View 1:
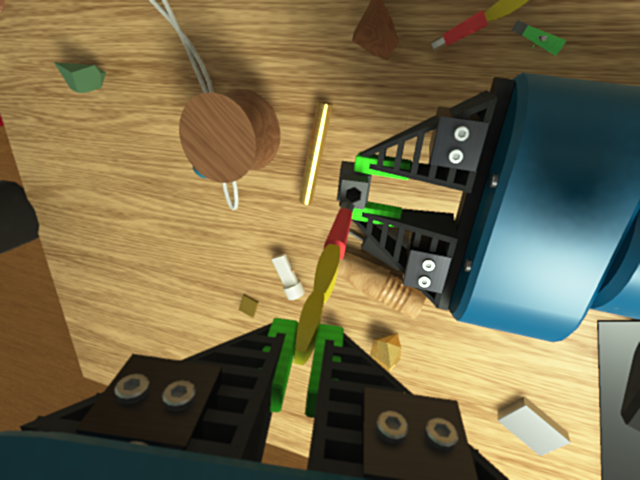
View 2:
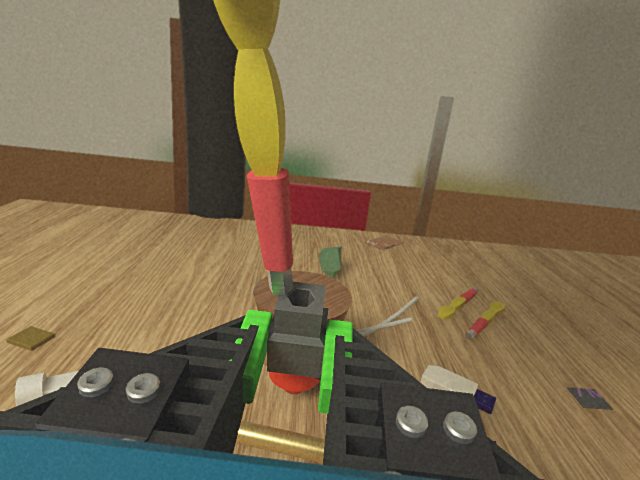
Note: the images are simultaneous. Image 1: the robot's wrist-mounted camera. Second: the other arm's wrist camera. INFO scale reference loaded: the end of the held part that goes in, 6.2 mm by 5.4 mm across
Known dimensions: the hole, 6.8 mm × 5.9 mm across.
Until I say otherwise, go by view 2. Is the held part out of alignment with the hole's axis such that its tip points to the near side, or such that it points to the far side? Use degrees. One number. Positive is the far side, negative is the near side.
-6.5
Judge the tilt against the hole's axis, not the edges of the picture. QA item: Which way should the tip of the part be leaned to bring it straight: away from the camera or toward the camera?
The tip should be leaned 6.5° away from the camera.
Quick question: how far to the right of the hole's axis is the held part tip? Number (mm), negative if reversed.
-5.1
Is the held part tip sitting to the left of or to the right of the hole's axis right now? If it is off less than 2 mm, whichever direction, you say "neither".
Left
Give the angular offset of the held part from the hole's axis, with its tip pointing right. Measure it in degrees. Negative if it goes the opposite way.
7.1
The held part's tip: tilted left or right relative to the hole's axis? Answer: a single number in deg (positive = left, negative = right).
-7.1
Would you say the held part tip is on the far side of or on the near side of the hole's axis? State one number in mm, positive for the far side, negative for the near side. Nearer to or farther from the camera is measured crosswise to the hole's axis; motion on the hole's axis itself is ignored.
2.1
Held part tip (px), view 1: (347, 207)
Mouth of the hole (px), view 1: (353, 195)
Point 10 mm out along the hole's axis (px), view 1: (352, 204)
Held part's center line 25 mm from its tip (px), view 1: (336, 241)
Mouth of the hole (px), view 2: (301, 296)
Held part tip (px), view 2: (281, 288)
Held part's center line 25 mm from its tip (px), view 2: (270, 197)
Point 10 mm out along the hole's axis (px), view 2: (303, 266)
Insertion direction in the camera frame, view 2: [-0.09, 0.81, 0.58]
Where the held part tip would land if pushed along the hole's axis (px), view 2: (281, 290)
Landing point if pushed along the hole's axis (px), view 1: (347, 206)
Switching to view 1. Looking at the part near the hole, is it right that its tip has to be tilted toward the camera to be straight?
No
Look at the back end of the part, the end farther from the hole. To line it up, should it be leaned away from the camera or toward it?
Toward it
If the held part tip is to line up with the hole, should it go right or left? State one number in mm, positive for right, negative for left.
1.7
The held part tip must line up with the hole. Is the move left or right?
Right
